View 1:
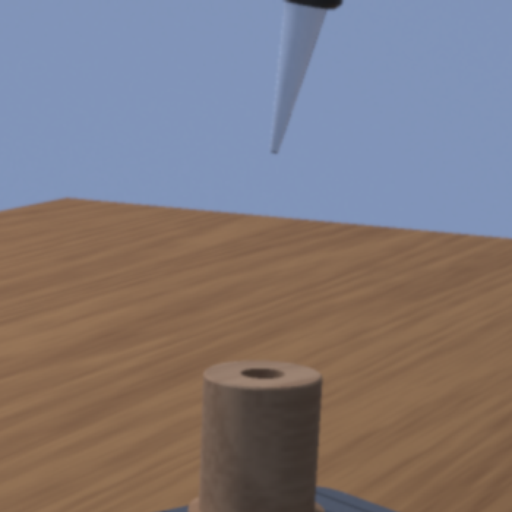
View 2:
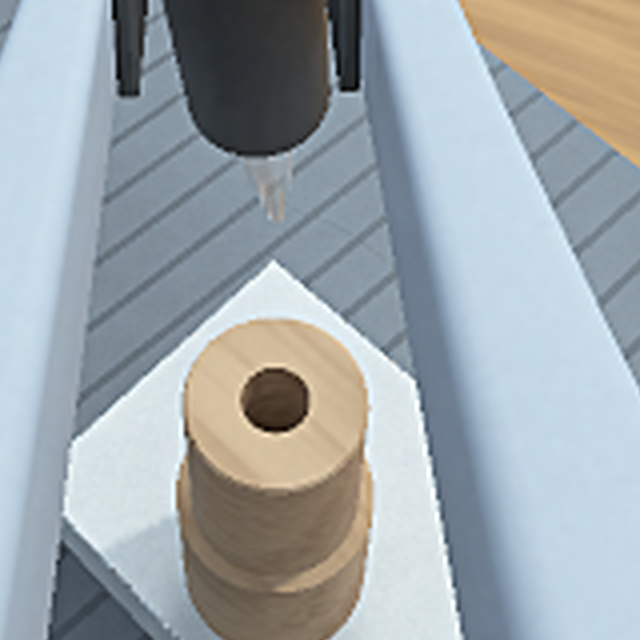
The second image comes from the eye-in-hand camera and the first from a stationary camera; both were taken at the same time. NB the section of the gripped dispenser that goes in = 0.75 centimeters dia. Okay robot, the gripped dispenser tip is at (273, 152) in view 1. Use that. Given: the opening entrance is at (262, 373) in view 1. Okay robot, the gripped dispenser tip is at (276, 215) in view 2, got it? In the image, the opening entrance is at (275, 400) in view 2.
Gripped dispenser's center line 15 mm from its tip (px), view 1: (292, 67)
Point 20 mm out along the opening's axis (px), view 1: (267, 267)
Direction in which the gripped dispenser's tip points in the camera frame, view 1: [-0.16, 0.90, 0.40]
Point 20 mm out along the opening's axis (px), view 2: (275, 317)
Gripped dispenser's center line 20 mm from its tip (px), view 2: (263, 127)
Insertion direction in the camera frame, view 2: [0.02, 0.67, 0.74]
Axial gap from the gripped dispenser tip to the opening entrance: 40.7 mm
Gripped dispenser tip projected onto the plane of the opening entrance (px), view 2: (275, 400)
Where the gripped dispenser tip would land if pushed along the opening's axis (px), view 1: (263, 373)
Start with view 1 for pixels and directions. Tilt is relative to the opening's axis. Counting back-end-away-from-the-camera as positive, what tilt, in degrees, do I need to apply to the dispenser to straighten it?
4 degrees
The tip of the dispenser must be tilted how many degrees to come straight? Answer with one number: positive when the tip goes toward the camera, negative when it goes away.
+4°
